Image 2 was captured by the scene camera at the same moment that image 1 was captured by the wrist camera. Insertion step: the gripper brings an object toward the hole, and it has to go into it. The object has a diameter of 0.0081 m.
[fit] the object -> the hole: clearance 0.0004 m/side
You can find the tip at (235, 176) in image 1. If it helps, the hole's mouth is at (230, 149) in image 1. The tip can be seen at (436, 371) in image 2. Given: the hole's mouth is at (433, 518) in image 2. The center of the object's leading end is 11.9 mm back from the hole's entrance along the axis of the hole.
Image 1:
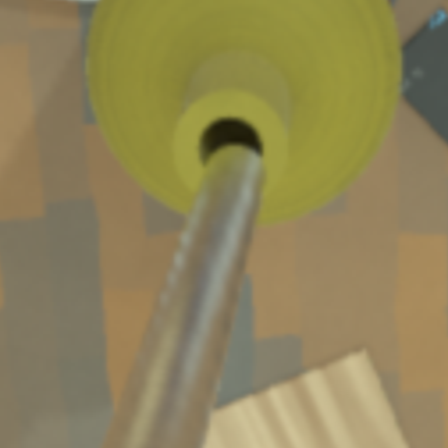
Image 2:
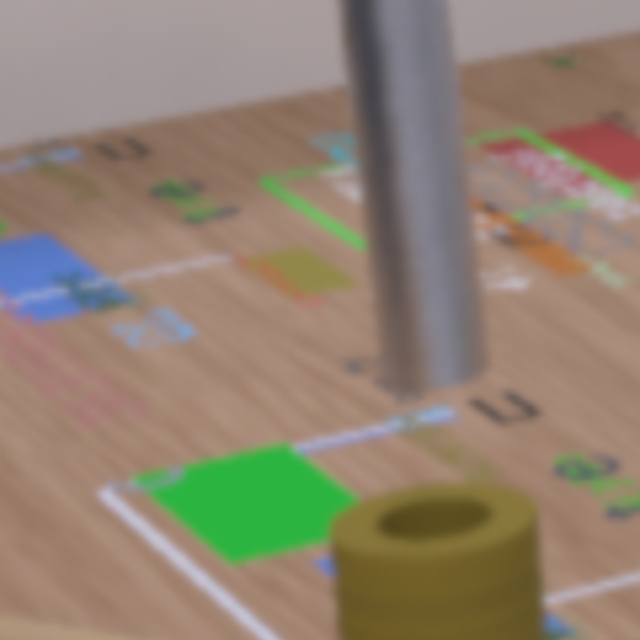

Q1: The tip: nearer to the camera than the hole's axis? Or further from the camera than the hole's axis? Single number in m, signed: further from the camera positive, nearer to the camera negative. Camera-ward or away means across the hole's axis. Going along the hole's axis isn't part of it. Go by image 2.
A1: -0.0010

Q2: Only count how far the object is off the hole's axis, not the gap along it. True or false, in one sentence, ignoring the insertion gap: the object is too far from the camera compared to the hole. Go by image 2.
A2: False, it is not too far from the camera.

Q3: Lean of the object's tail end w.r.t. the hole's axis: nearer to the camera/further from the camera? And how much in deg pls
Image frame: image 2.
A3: 0°
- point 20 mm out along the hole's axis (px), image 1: (224, 184)
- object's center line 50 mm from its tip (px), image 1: (200, 293)
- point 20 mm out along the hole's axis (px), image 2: (414, 266)
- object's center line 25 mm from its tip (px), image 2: (399, 52)
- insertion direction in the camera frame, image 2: [0.03, 0.98, 0.20]
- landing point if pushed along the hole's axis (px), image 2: (448, 521)
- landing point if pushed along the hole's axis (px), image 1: (238, 156)
